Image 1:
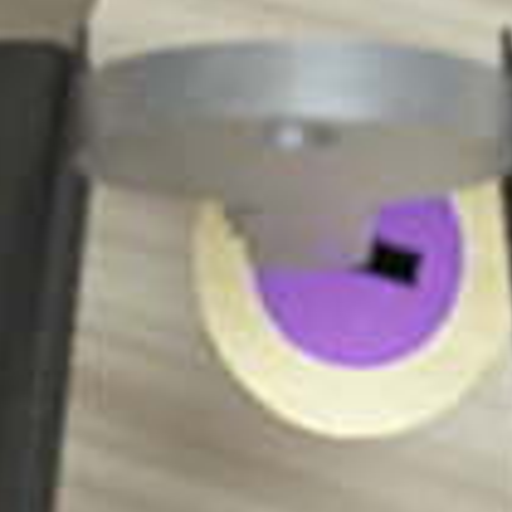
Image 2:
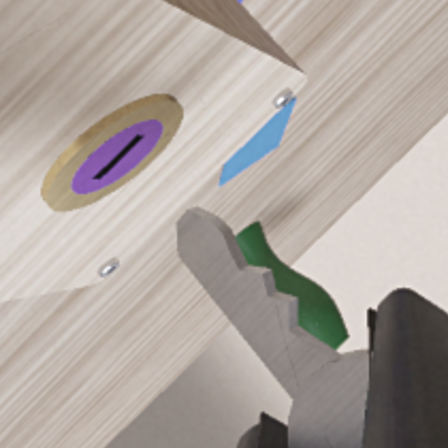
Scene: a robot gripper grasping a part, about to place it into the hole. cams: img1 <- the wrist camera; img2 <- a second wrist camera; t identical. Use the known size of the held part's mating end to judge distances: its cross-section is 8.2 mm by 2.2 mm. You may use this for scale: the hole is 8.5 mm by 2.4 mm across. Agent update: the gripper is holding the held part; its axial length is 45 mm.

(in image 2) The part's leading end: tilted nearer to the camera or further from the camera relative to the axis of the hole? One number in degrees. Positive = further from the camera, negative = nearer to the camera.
0.0
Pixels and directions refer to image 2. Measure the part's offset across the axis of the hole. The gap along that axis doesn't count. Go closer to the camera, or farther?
Farther.
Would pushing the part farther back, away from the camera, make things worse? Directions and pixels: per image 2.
No
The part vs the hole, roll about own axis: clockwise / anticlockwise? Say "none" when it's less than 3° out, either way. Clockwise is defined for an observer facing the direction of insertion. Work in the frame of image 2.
anticlockwise
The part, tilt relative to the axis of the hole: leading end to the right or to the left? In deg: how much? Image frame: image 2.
0.0°
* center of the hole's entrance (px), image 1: (357, 251)
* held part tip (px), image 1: (295, 252)
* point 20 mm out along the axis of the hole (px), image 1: (366, 194)
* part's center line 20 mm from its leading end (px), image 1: (295, 188)
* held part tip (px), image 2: (186, 214)
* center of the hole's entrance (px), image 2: (118, 157)
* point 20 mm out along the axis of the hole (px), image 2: (212, 273)
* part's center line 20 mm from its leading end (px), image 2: (290, 341)
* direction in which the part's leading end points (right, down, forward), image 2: [-0.66, -0.70, 0.27]
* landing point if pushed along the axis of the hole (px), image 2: (125, 138)
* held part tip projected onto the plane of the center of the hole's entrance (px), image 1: (295, 284)
